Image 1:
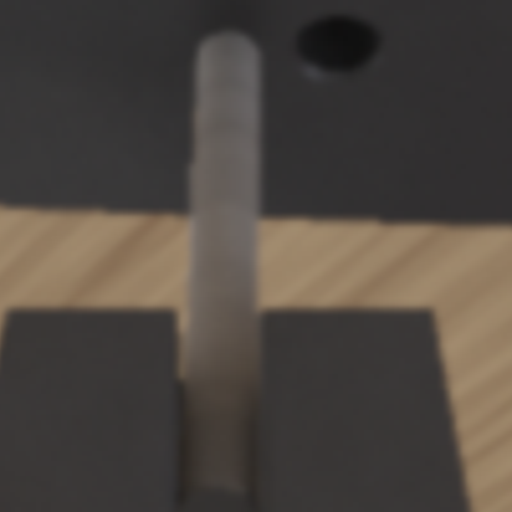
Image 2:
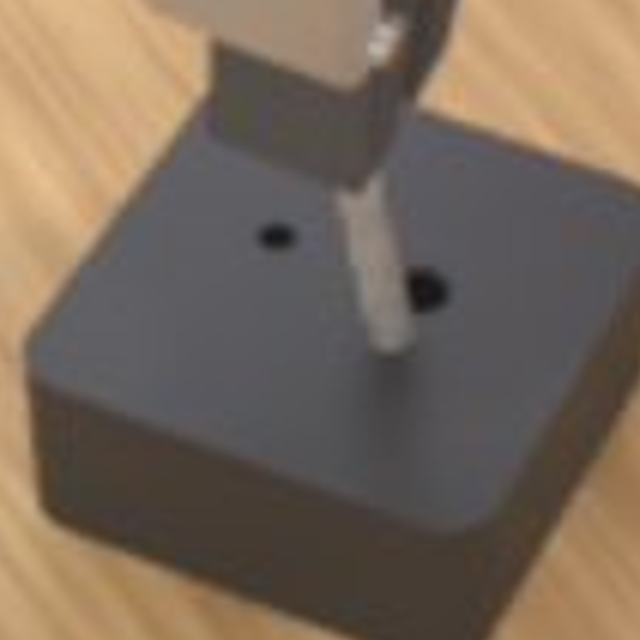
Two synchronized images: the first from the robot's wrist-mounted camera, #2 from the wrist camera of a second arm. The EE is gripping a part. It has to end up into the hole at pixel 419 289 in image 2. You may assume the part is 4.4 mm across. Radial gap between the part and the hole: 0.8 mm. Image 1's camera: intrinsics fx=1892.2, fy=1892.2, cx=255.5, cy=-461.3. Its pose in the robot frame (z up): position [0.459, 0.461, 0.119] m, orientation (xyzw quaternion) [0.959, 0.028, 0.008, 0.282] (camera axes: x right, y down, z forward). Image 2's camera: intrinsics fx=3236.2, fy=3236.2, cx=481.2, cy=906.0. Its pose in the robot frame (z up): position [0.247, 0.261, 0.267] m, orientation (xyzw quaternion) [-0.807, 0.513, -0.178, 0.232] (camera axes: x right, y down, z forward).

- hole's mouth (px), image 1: (337, 49)
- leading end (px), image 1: (228, 57)
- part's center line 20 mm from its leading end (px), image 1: (224, 248)
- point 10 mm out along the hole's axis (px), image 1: (343, 161)
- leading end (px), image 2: (393, 336)
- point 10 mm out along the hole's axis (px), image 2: (423, 219)
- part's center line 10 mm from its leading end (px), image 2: (375, 262)
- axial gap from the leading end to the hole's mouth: 1 mm
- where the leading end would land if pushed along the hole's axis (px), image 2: (392, 340)
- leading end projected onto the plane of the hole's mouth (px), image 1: (228, 51)

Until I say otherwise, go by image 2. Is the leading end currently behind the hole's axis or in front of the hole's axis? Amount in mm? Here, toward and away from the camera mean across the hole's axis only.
in front, 8 mm

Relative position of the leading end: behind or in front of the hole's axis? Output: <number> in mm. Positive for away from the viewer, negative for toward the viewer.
-8

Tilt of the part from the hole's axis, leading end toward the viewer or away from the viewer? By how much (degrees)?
toward, 4°

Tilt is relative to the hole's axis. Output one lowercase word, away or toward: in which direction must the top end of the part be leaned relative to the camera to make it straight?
toward

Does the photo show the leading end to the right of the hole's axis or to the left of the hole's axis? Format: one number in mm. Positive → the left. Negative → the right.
3

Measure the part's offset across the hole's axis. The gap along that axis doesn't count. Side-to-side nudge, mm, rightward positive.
3 mm

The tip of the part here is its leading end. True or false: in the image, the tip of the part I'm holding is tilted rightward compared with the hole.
True

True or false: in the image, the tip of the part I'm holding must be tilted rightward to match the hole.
False
